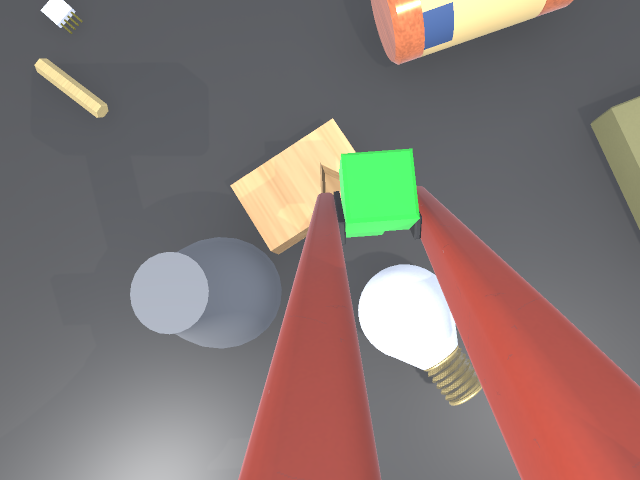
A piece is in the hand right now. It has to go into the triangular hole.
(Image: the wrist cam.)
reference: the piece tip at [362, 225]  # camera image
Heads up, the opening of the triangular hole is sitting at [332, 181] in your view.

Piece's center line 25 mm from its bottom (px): [369, 209]
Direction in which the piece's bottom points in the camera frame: [0.01, 0.15, 0.99]
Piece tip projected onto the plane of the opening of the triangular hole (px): [363, 232]
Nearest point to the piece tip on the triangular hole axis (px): [329, 169]
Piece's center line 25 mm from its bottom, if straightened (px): [361, 214]

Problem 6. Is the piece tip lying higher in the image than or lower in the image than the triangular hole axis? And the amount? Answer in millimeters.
21.3 mm lower

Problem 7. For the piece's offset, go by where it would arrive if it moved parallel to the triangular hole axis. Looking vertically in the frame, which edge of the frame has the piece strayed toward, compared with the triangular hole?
The bottom edge

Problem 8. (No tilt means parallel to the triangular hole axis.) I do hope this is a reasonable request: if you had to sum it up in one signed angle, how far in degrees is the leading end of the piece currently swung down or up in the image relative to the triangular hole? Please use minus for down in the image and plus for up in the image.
-3.3°

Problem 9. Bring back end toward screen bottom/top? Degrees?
Toward screen bottom, 3.3°

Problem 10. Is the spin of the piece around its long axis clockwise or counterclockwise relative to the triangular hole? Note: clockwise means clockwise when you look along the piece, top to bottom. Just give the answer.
Clockwise

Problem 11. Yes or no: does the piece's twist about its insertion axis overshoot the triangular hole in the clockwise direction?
Yes

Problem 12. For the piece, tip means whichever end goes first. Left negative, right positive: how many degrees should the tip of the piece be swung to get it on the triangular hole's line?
5.8°

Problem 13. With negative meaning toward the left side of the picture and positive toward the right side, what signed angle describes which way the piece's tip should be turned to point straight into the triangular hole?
+5.8°

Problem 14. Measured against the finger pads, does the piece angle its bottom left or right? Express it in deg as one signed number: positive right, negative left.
0.0
